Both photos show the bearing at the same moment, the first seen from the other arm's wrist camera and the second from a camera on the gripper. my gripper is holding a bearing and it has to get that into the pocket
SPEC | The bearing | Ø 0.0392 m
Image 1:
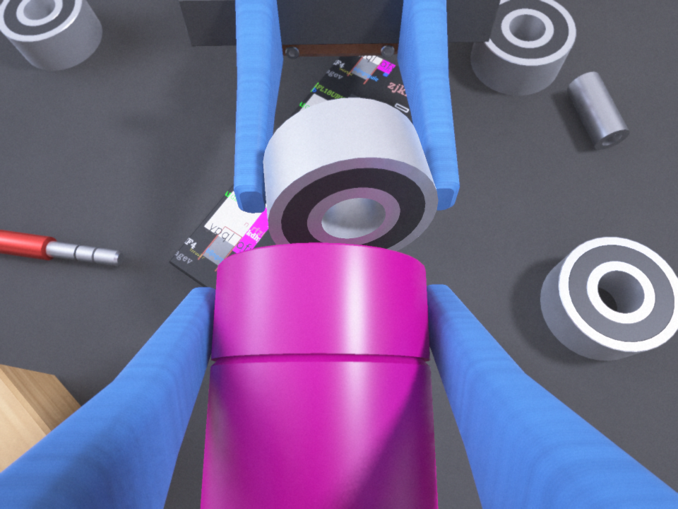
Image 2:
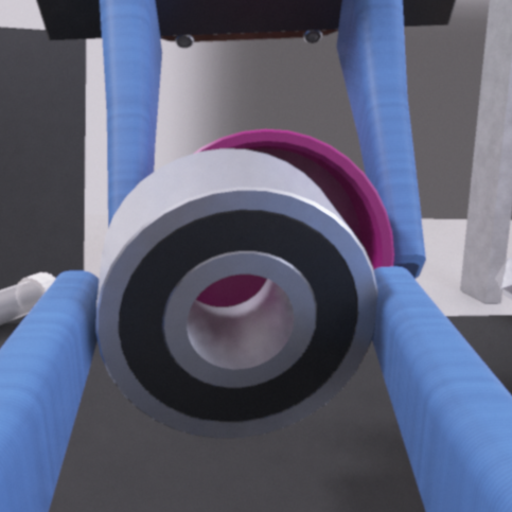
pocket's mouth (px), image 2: (267, 256)
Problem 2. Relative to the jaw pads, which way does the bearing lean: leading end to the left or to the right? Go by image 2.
left
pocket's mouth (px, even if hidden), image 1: (322, 272)
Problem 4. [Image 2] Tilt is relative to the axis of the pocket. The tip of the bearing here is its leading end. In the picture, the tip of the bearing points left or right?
left
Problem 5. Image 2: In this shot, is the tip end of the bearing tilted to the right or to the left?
It's tilted to the left.
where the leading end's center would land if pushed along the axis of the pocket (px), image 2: (227, 256)
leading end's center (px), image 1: (353, 219)
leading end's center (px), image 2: (225, 266)
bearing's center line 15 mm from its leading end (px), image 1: (344, 171)
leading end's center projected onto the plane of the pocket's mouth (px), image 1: (354, 272)
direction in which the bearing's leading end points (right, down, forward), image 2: [-0.14, -0.37, 0.92]
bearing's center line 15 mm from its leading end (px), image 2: (237, 311)
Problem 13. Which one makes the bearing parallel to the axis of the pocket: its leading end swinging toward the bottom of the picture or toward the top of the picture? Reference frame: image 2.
down
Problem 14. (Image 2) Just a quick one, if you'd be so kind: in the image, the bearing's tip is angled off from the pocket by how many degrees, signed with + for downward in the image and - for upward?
-17°
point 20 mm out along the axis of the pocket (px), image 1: (322, 189)
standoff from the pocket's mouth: 13 mm
